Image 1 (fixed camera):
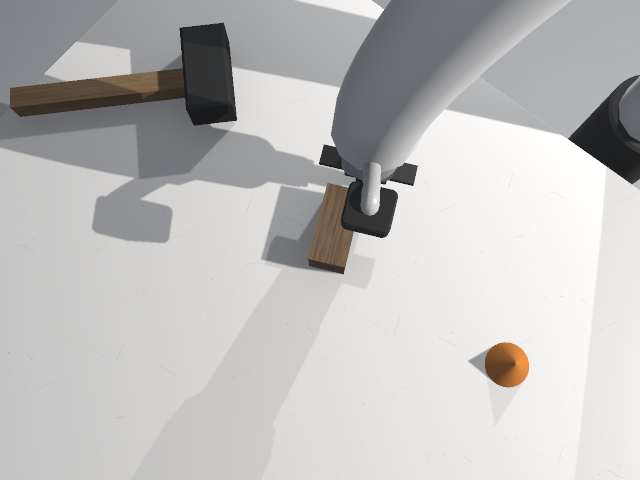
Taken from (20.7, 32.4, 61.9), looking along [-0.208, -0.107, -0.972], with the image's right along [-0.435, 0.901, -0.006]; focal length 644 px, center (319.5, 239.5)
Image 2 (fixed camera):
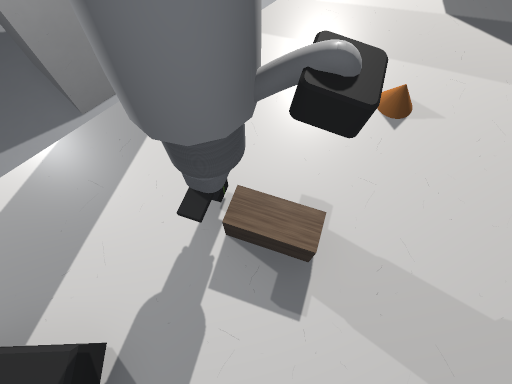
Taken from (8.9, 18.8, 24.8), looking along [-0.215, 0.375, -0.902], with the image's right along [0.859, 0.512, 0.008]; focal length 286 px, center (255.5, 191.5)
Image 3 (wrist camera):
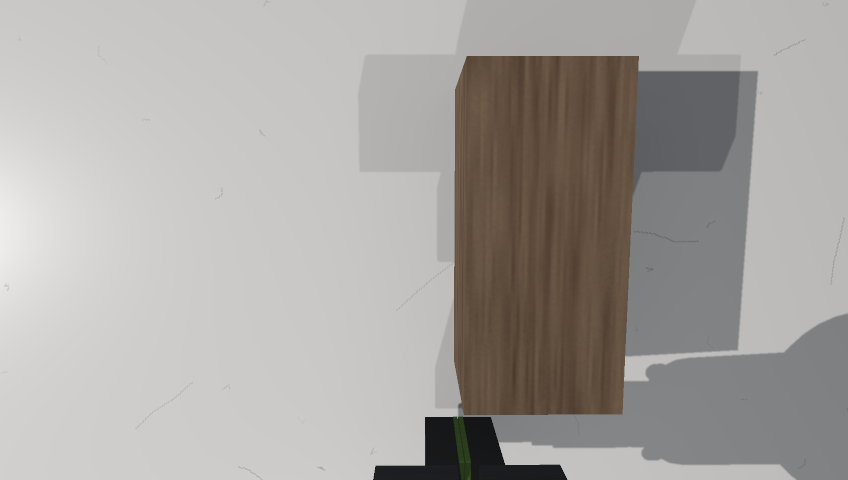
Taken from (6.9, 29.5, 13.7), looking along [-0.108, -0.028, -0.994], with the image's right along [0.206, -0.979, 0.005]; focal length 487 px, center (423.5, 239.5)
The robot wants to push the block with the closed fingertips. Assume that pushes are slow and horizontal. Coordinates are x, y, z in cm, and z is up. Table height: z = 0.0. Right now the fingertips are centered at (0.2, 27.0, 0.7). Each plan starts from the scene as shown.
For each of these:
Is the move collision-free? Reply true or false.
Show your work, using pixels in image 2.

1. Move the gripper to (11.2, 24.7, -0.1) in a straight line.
Path of the gripper's tip: (218, 192) to (312, 277)
Height above the table: 0.7 cm to -0.1 cm
After 1.3 cm, a finger hits the block at (236, 189).
Answer: false

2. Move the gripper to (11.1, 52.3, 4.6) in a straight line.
Path of the gripper's tip: (218, 192) to (432, 40)
Height above the table: 0.7 cm to 4.6 cm
Nothing is in the way.
Answer: true
